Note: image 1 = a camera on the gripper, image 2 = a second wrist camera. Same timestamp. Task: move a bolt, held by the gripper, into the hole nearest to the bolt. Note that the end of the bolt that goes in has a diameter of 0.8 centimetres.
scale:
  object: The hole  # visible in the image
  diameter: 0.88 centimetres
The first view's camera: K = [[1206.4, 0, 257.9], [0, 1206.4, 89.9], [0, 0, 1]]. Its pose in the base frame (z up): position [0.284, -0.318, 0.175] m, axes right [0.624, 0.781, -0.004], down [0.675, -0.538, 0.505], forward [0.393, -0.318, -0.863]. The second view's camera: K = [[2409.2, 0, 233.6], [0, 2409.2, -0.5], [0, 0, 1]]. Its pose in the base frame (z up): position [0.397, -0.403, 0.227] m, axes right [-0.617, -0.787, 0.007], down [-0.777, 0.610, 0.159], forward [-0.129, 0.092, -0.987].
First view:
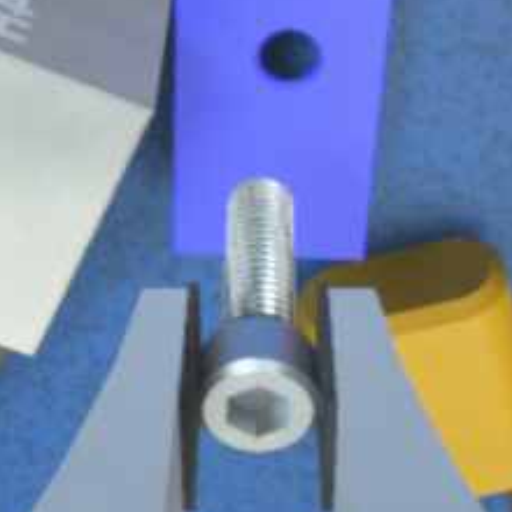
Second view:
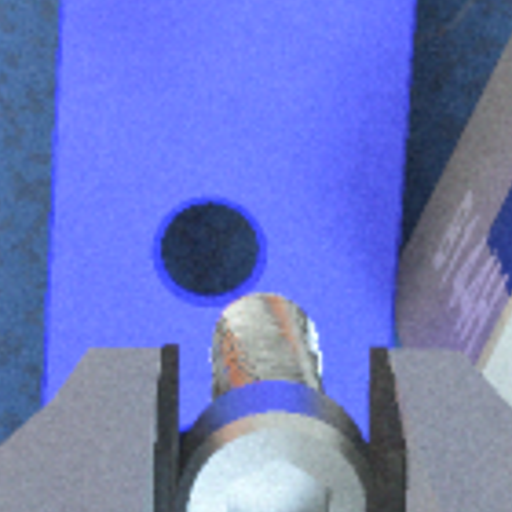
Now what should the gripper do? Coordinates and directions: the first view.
Shift the bolt 4.2 mm to the right and 2.0 mm nearer to the camera. Then guide it straight in.
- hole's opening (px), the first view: (288, 59)
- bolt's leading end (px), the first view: (260, 202)
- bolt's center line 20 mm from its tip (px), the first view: (259, 309)
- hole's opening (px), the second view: (209, 252)
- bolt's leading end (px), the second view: (263, 340)
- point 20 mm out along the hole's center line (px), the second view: (209, 317)
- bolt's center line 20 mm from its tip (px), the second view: (270, 429)
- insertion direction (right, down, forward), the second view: [-0.01, -0.16, 0.99]
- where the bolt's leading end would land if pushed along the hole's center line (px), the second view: (256, 229)
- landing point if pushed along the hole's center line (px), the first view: (260, 71)
